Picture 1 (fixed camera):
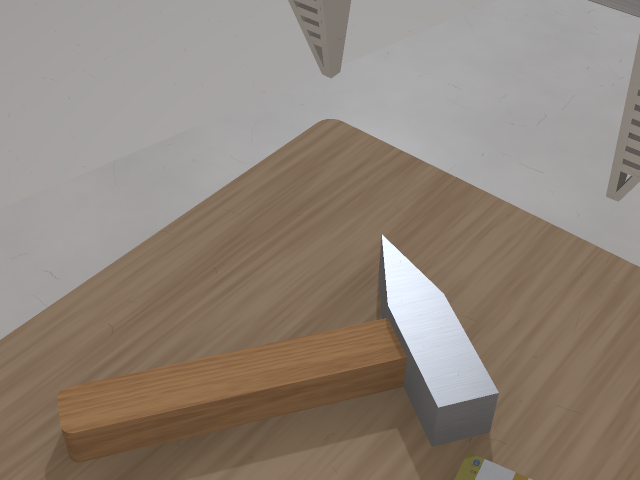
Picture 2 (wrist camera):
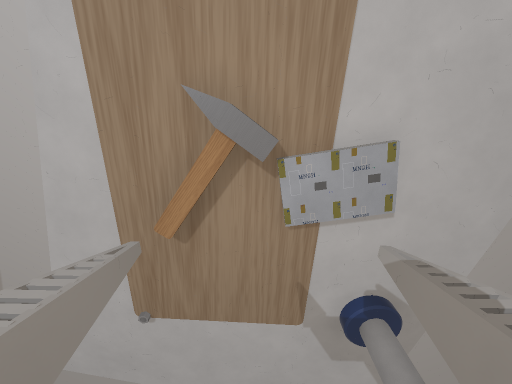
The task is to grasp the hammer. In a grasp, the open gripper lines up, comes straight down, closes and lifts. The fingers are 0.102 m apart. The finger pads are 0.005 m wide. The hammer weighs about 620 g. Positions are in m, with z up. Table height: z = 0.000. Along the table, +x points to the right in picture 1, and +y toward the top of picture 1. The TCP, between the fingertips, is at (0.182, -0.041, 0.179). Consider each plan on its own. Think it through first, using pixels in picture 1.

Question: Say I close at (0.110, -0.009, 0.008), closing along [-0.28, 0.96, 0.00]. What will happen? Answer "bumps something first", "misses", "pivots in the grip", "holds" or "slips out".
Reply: Open fingertips: (233, 308) and (285, 475)
Their height above the table: 0.008 m
Way in: clear.
The fingers overlap it by 0.014 m from their tips.
Width at the pads: 0.025 m
Once gripped, the pads press on it head-on.
Weight: about 620 g
Center of mass: (411, 350), 0.075 m horizontally from the middle of where it's gripped
That's more twist than the pads can resist.
Answer: pivots in the grip

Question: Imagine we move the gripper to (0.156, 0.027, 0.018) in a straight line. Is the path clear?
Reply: Path of the gripper's tip: (462, 129) to (355, 315)
Height above the table: 0.179 m to 0.018 m
After 0.166 m, a finger hits the hammer at (454, 354).
Answer: No
